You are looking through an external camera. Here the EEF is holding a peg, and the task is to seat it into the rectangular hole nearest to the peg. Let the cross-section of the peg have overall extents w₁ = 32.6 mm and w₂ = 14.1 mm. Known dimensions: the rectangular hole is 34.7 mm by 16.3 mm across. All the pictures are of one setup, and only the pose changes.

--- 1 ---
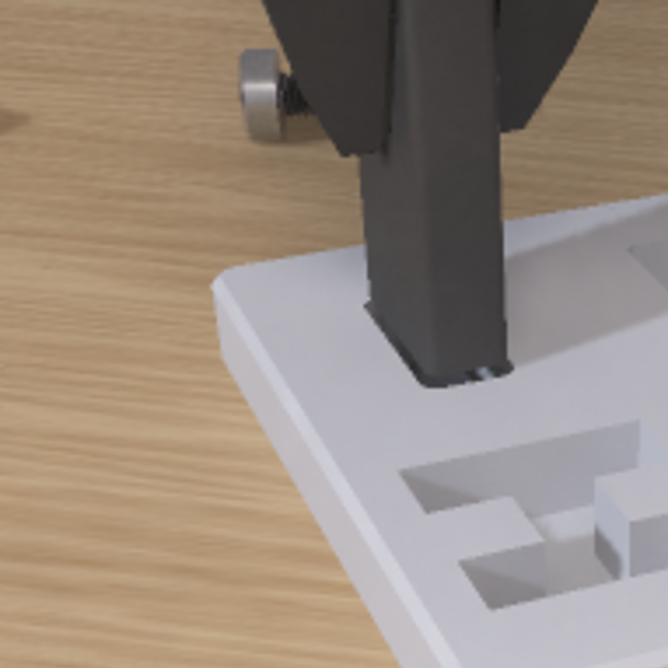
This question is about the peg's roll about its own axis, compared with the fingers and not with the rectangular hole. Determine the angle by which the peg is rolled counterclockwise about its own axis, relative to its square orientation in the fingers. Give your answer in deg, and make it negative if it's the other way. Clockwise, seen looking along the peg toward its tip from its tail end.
0
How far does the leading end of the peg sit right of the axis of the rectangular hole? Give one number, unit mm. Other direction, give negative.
0
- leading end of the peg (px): [436, 327]
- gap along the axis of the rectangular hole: 2 mm

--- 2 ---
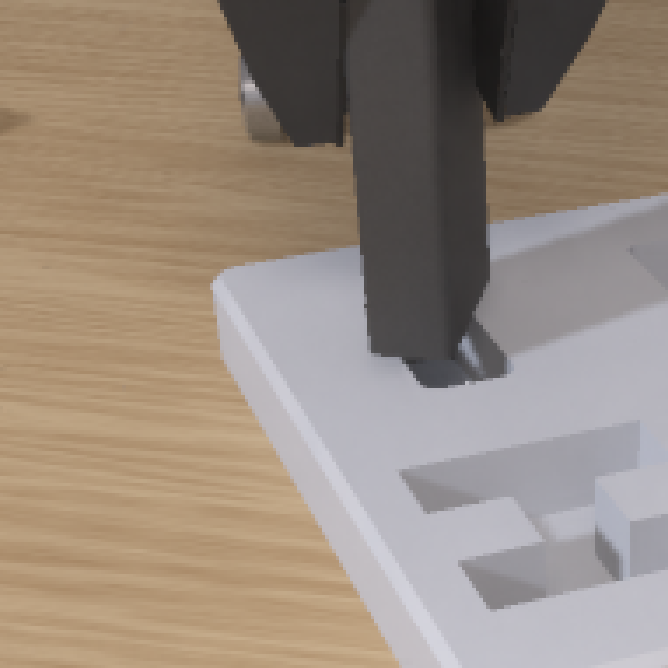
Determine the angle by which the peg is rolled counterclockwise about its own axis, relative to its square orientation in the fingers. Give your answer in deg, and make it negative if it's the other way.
-32
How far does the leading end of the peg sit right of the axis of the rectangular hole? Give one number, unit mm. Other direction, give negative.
-1
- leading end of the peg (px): [431, 312]
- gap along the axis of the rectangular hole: 3 mm

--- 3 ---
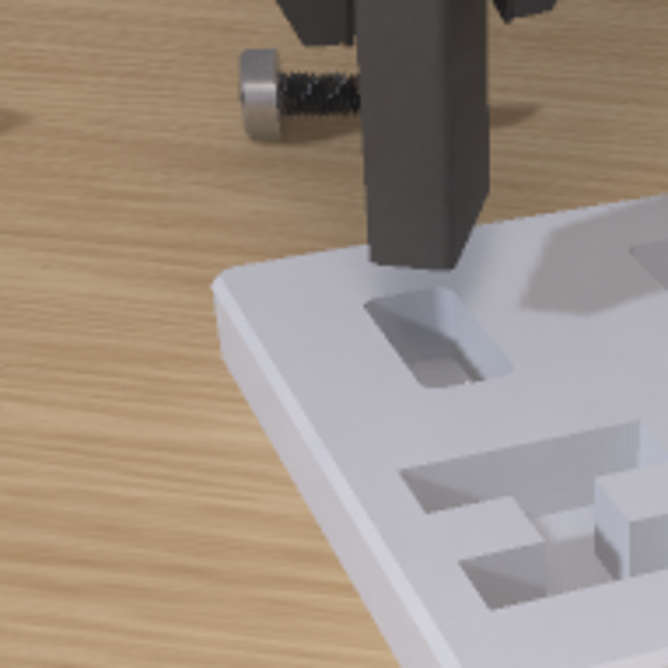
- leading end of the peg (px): [431, 223]
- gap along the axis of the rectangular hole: 16 mm

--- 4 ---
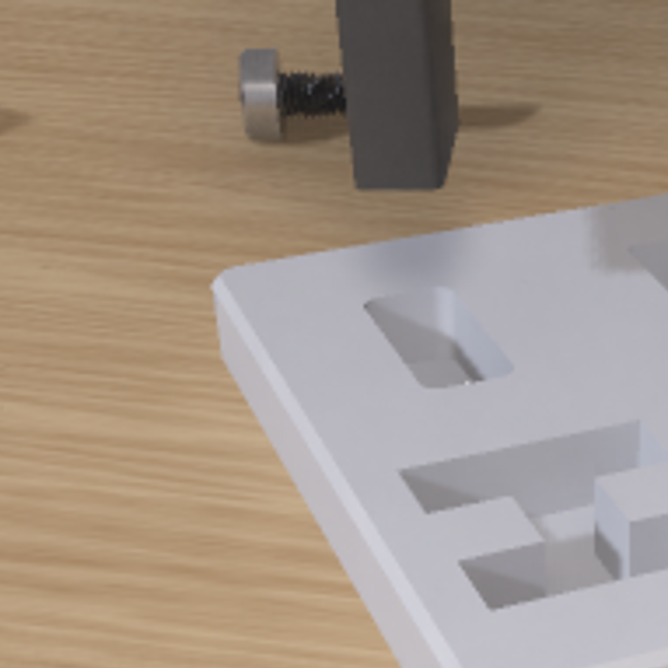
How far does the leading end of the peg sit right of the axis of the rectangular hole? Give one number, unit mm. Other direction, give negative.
-3
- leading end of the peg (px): [408, 154]
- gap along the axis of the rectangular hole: 26 mm

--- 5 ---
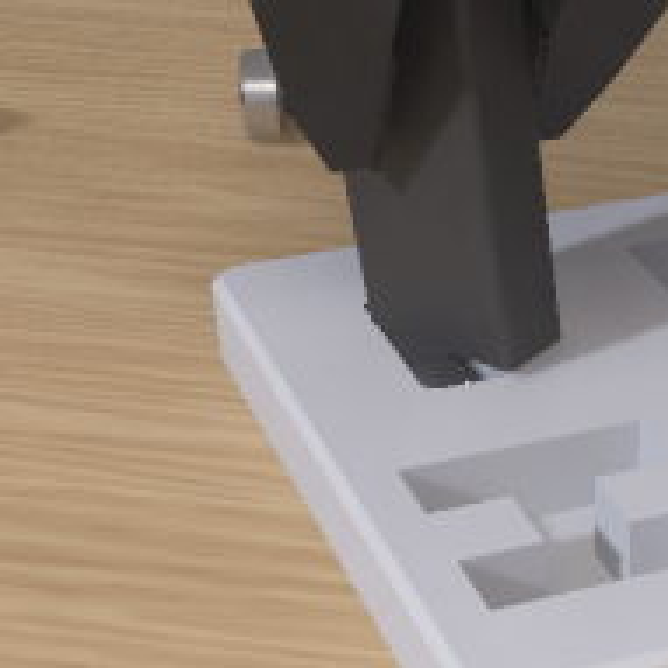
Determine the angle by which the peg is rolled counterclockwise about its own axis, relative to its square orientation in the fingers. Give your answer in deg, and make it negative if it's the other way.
28
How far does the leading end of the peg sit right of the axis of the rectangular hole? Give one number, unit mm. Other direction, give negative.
5
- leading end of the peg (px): [464, 328]
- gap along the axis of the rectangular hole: 2 mm
